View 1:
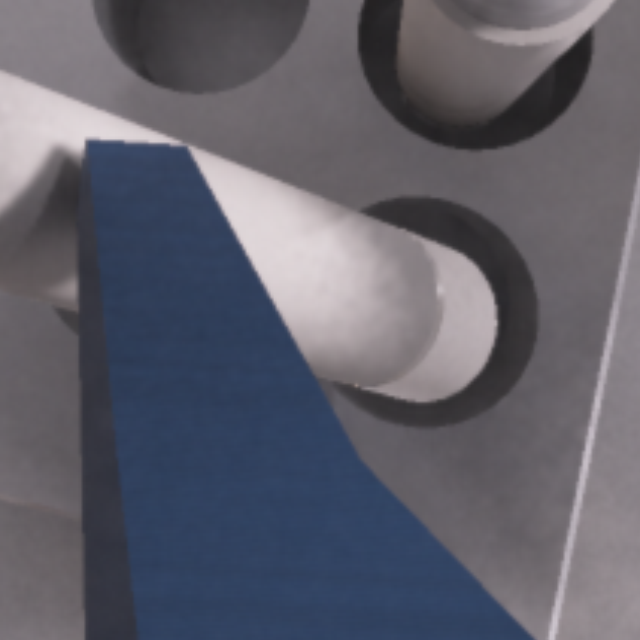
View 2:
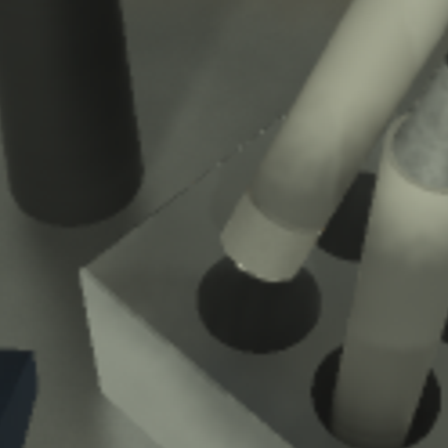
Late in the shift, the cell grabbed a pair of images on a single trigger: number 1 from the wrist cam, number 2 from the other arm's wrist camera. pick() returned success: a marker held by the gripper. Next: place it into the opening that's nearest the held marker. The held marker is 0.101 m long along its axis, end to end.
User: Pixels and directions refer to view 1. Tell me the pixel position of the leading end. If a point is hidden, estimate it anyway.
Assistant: (429, 324)

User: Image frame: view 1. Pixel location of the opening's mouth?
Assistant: (418, 311)

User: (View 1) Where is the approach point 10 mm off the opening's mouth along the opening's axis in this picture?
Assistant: (422, 315)

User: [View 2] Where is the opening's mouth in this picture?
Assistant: (259, 299)

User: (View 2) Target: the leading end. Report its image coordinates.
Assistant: (256, 257)

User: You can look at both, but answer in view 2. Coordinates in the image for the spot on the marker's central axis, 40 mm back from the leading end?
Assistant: (398, 16)

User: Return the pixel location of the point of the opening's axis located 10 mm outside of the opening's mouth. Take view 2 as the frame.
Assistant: (261, 260)

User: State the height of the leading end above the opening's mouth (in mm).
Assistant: 11 mm

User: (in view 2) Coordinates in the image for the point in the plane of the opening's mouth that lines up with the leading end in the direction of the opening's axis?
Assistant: (253, 300)

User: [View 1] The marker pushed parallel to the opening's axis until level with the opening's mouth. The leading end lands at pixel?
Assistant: (425, 318)

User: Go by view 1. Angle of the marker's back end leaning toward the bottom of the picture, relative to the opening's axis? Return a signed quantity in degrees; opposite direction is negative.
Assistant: -11

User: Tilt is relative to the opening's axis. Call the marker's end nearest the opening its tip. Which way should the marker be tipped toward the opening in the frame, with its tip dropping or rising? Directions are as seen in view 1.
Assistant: rising

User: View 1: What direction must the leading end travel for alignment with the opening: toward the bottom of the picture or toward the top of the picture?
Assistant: up

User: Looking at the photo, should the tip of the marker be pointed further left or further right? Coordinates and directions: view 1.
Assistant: It should be pointed further left.

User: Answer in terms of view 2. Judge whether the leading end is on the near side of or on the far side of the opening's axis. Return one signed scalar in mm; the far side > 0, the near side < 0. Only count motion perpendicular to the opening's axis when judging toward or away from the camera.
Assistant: 0
